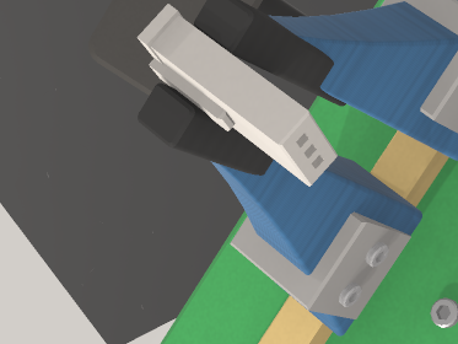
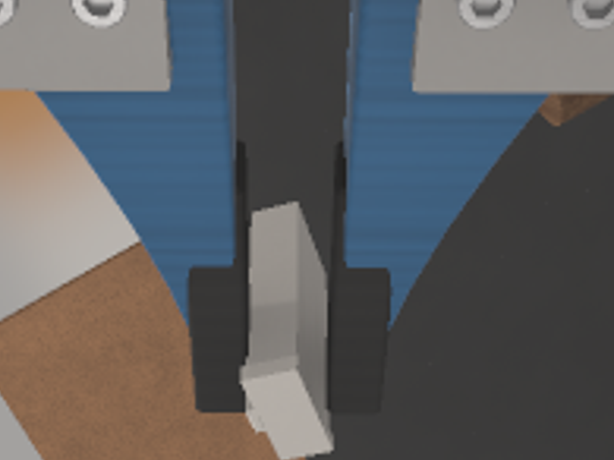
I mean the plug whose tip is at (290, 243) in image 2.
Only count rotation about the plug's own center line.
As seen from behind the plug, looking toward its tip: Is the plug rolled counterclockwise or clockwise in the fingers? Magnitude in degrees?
17.8° counterclockwise

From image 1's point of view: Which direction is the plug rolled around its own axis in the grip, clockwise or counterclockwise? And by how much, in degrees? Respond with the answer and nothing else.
17.8° clockwise
